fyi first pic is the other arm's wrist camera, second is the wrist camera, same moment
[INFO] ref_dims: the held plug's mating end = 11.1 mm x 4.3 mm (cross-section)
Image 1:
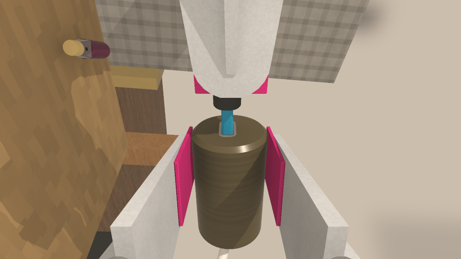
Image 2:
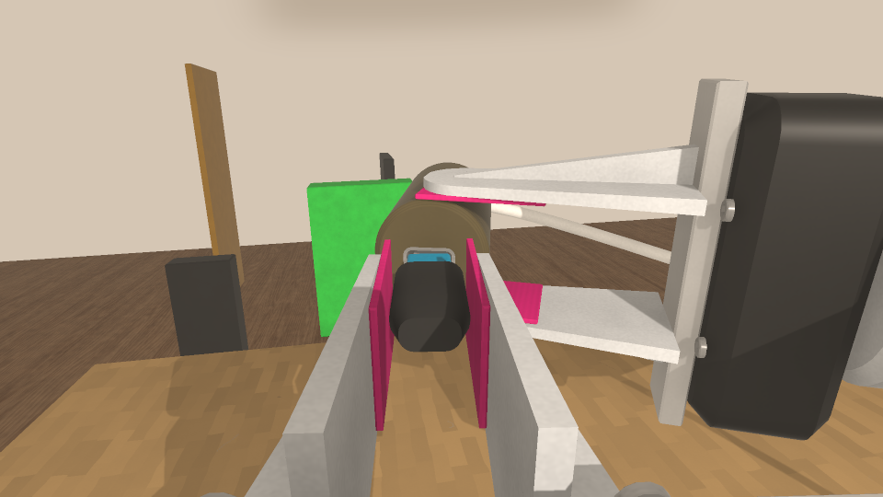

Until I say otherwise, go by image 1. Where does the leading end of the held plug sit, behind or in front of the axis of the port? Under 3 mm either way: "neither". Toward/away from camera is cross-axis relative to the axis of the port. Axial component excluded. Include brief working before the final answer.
Image 1: tip at [227, 126], port at [227, 128]
Image 2: tip at [428, 261], port at [429, 259]
Let g be the gap along the axis, d the offset away from image 1's camera, and s the offset to the right in image 1
s ≈ 0.0 mm
In image 1 it looks 0.7 mm out along the axis: 0.89 g + 0.46 d = 0.7
In image 2 it looks 0.1 mm across the axis (right is positive): -0.95 d - 0.32 s = 0.1
Solving: g = 0.8 mm, d = -0.1 mm
=> neither
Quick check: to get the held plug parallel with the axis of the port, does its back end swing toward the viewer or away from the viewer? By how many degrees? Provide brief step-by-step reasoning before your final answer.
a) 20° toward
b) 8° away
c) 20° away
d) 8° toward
If it were straight, the held plug would be seen about 63° from end-on
It's seen about 55° from end-on
Its back end leans 63 - 55 = 8° toward the viewer, so its tip points away from the viewer
=> b
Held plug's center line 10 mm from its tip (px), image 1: [227, 104]
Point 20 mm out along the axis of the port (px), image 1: [227, 79]
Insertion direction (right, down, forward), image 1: [0.00, 0.89, 0.46]
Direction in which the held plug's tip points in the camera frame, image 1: [0.00, 0.82, 0.57]
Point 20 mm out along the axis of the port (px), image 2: [417, 292]
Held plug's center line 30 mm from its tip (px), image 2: [429, 315]
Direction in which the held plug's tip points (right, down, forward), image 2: [-0.03, -0.34, 0.94]
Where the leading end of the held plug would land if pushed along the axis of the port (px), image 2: [429, 259]
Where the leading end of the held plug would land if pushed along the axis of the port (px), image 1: [227, 128]
